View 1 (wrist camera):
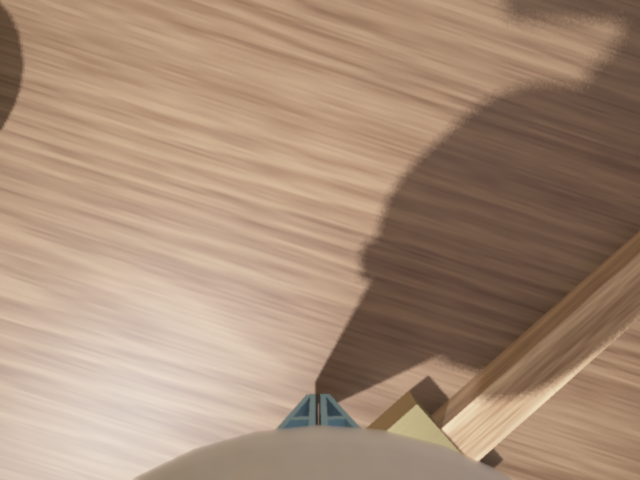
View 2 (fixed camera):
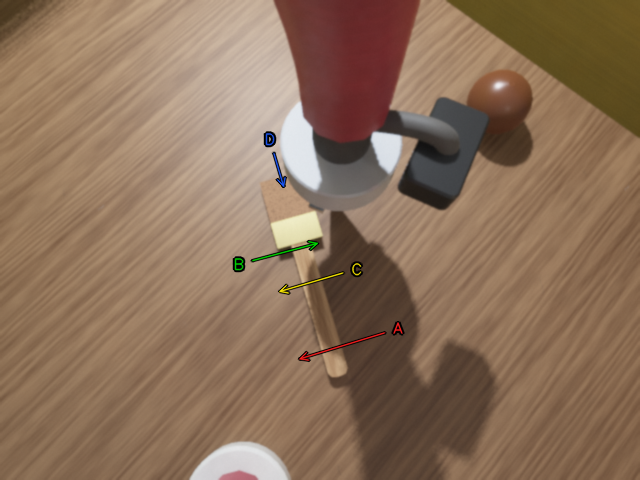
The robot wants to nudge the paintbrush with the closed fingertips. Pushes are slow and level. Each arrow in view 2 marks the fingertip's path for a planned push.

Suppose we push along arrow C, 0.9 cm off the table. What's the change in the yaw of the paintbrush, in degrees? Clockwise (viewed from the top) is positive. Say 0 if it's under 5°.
28
